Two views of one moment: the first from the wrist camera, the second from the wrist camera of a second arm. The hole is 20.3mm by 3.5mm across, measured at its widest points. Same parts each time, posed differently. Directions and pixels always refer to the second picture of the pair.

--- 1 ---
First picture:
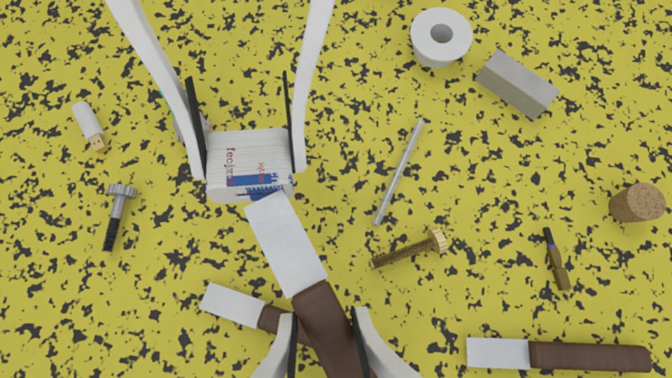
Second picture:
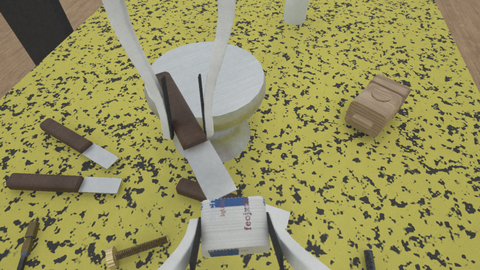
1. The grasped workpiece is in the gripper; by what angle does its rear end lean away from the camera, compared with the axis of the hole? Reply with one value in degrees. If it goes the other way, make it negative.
7
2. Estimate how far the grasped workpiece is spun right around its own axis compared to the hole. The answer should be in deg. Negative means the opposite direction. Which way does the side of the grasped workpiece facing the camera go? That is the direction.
0
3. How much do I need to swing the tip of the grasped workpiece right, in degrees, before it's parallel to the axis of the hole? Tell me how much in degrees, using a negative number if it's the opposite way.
-23
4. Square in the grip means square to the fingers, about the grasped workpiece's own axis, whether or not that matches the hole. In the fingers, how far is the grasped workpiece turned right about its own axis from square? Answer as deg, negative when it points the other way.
-1
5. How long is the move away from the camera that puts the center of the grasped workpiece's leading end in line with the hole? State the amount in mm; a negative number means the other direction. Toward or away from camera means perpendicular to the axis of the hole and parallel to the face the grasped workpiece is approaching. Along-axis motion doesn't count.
4
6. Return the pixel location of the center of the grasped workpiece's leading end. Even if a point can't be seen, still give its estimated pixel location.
[223, 196]

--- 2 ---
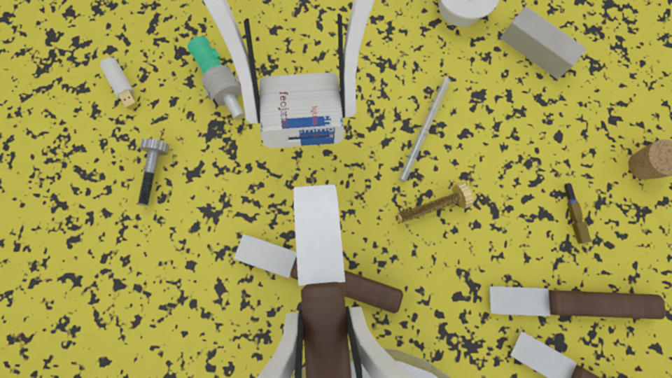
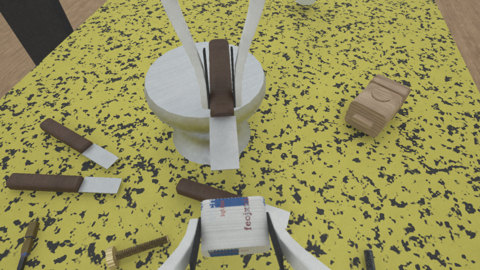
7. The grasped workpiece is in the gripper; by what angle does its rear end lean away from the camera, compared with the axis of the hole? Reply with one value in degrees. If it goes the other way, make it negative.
0
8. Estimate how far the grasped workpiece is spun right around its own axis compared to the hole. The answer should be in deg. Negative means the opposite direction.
0
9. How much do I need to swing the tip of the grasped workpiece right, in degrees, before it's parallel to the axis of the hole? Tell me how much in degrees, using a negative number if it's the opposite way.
0
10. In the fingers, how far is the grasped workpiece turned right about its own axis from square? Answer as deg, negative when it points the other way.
0
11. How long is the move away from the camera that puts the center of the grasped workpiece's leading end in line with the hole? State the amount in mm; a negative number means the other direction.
0
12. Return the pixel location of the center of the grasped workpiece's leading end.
[225, 169]

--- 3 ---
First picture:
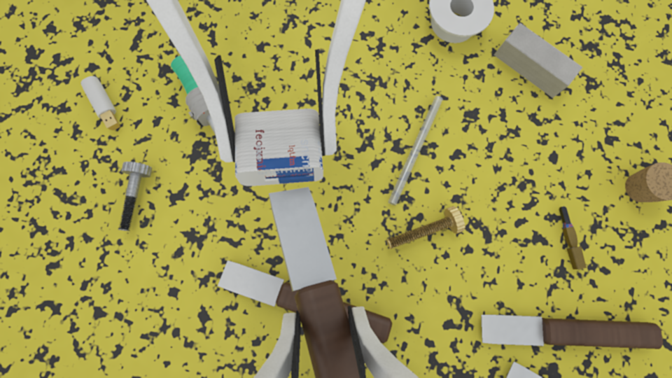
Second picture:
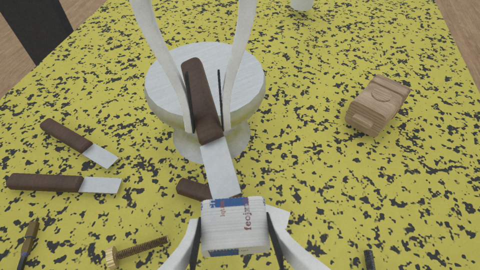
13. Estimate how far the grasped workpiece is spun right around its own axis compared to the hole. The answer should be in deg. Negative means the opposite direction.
-19
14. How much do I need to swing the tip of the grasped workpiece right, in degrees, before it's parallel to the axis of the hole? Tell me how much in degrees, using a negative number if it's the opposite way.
-12
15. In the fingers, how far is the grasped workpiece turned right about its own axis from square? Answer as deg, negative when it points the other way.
-19
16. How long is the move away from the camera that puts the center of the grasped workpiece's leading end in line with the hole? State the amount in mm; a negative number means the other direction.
-2
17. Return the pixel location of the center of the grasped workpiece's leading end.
[227, 198]
